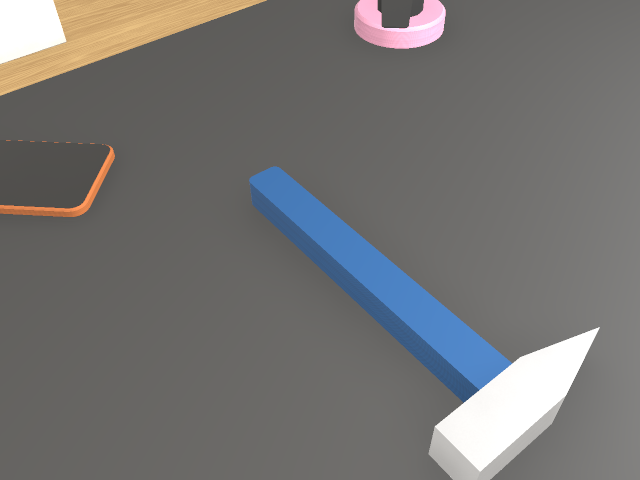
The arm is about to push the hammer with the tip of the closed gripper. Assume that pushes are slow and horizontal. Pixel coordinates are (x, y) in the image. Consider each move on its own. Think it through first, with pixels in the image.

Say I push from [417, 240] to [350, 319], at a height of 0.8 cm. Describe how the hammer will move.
Center of mass: [492, 391]
Looking along the push, its line passes 8.9 cm right of the center of mass.
Pushing on the right turns it counterclockwise.
Answer: It slides, and turns counterclockwise by about 25° (seen from above).

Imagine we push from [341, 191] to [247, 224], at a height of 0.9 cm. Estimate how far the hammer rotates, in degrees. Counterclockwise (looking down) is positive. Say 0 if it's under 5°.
Center of mass: [492, 391]
Looking along the push, its line passes 18.1 cm right of the center of mass.
Pushing on the right turns it counterclockwise.
Answer: 15

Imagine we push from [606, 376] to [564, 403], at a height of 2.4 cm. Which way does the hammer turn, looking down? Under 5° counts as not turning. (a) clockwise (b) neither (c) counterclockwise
Center of mass: [492, 391]
Looking along the push, its line passes 2.8 cm left of the center of mass.
The fingertip meets that side 66° from head-on, so it slides along it, and the force ends up near the center of mass.
Answer: b

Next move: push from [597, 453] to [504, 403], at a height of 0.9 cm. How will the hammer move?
Center of mass: [492, 391]
The line of the push goes through the center of mass.
That leaves almost no lever to turn it.
Answer: It slides along with almost no turn.

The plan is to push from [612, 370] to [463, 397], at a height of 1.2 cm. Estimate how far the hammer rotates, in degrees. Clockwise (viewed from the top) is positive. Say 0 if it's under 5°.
Center of mass: [492, 391]
Looking along the push, its line passes 0.1 cm right of the center of mass.
The fingertip meets that side 46° from head-on, so it slides along it, and the force ends up right of the center of mass.
That turns it counterclockwise.
Answer: -32
